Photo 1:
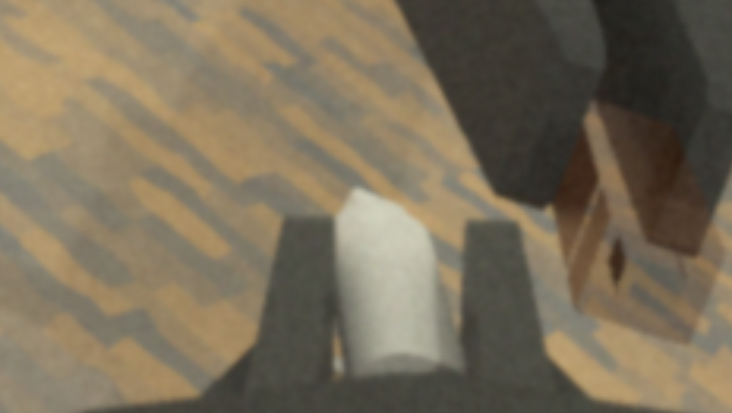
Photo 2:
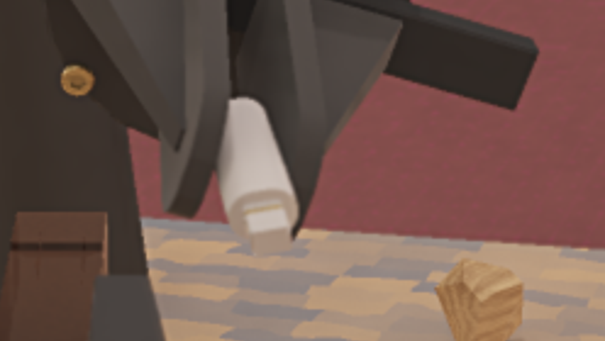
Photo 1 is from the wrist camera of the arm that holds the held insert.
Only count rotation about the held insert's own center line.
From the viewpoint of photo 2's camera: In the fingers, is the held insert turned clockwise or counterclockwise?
counterclockwise
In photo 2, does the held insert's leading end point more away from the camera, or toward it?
toward
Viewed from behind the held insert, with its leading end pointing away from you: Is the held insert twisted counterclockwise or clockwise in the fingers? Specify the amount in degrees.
25° clockwise
